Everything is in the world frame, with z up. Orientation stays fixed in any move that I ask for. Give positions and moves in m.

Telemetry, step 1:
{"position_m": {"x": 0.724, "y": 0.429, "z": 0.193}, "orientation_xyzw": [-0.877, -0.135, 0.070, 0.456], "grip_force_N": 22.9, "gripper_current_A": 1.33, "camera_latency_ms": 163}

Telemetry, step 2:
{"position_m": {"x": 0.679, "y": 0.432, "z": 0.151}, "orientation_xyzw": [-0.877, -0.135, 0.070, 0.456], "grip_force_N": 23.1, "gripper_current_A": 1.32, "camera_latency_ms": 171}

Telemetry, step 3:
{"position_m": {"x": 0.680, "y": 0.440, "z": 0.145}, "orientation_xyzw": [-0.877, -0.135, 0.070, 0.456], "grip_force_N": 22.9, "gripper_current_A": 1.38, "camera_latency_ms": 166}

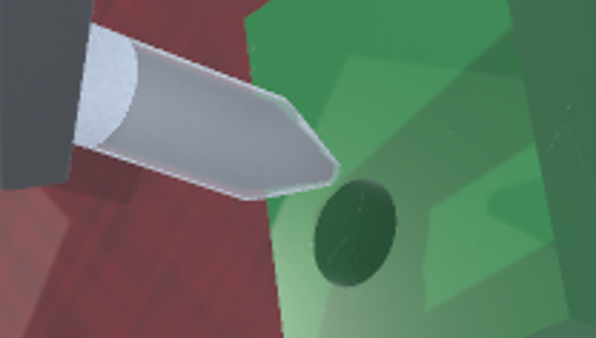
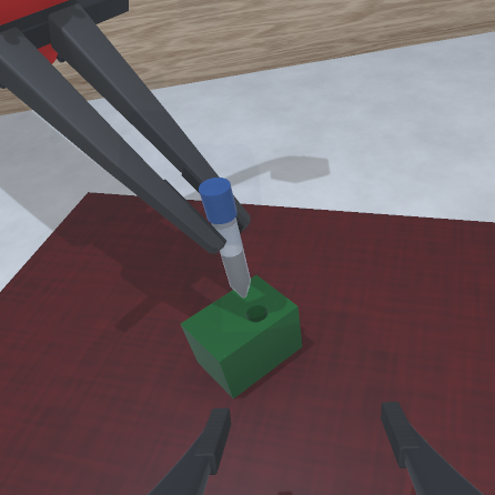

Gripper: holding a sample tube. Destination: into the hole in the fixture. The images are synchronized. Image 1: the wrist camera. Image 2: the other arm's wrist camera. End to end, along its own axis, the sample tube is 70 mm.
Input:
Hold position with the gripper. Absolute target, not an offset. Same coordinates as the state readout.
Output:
{"x": 0.680, "y": 0.440, "z": 0.145}
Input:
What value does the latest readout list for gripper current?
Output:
1.38 A
